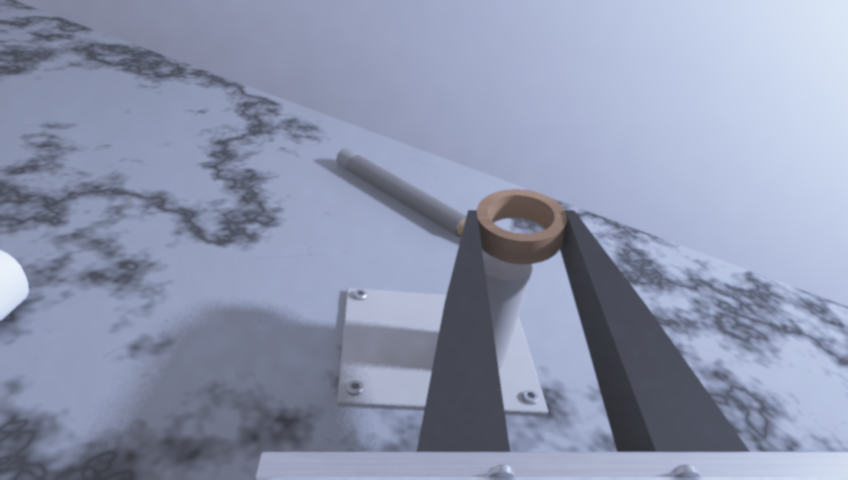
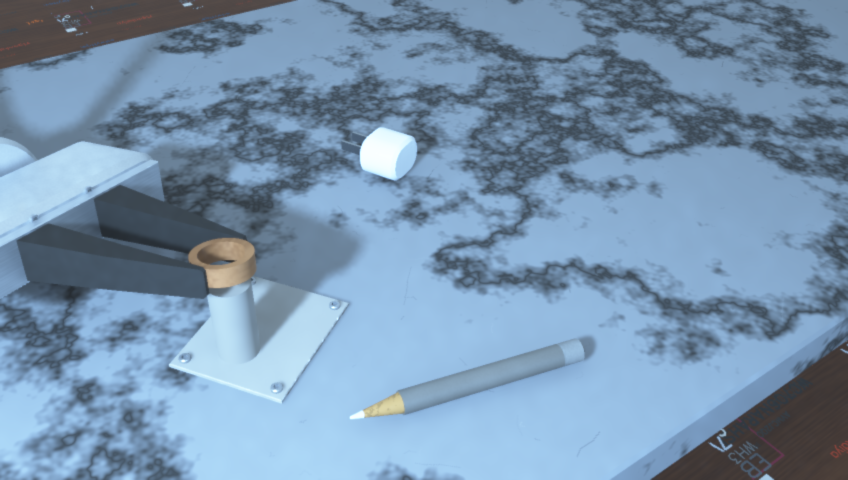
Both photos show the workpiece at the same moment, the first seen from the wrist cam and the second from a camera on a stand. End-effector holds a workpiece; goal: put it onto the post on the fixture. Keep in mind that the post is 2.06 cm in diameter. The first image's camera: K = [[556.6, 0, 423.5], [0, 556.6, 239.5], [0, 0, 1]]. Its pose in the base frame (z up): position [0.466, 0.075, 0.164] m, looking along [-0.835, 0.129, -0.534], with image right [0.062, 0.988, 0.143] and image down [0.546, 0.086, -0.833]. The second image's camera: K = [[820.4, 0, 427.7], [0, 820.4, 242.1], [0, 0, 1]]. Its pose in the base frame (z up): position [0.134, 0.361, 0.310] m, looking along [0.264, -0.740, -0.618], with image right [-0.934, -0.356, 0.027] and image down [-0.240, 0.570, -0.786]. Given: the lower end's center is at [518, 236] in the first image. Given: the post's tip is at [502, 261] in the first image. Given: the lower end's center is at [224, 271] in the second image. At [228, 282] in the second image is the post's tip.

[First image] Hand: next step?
Swing the workpiece's upper end 6° right and 8° away from the camera, pivoting on its lower end. Shift the workpiece 2.8 mm left and 2.4 mm towards the camera. Then push it straight on.
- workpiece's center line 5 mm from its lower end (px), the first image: [519, 224]
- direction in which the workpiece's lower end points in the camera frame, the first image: [0.00, 0.79, 0.62]
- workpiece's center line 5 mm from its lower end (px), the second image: [222, 262]
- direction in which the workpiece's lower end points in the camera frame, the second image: [0.00, 0.88, 0.48]
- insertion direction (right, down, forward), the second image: [-0.03, 0.79, 0.62]
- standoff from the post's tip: 9.6 mm
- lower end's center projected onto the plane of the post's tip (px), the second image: [226, 287]
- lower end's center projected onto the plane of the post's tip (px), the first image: [511, 260]
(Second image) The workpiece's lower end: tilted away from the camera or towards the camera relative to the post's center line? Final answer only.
towards
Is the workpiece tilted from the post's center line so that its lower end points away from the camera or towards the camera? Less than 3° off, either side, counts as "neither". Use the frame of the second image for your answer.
towards
